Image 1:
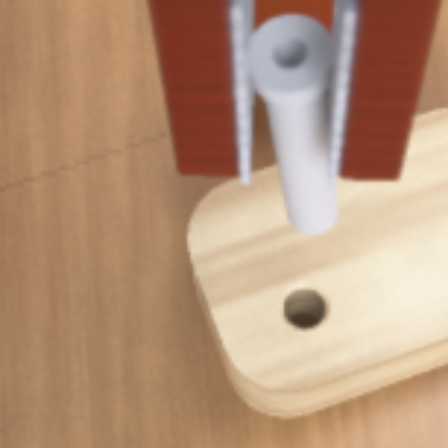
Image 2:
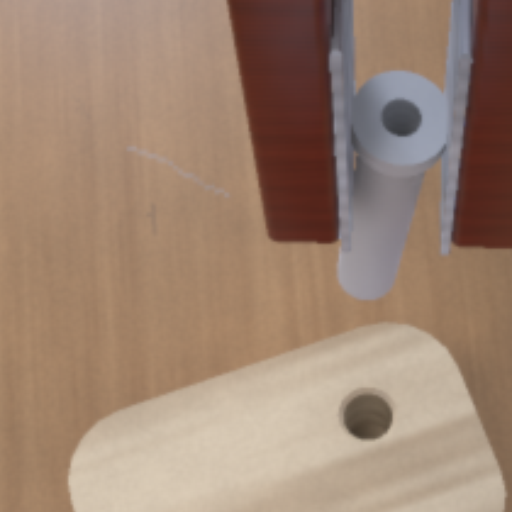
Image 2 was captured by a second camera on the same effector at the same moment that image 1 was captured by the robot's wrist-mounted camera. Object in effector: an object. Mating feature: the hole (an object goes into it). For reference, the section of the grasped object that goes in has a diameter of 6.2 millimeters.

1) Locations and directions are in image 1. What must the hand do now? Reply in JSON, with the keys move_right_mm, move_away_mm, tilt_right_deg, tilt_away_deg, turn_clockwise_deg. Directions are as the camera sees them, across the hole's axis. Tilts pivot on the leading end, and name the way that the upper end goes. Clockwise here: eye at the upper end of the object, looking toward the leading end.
{"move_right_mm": 0.0, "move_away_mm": 1.6, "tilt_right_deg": 6, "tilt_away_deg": -3, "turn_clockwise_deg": 0}
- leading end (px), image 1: (312, 211)
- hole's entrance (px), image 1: (304, 306)
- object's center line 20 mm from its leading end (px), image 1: (299, 117)
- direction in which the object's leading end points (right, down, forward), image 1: [0.09, 0.24, 0.97]
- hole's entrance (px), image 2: (368, 415)
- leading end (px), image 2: (366, 272)
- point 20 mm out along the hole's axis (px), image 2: (366, 354)
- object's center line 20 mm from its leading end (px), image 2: (387, 180)
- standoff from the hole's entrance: 37.3 mm
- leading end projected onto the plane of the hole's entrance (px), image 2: (368, 403)
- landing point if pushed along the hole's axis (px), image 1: (304, 316)
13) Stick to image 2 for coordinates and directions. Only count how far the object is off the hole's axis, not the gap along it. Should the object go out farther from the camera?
No
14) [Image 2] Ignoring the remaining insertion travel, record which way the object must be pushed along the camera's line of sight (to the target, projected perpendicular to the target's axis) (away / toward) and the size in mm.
Toward, 1.6 mm
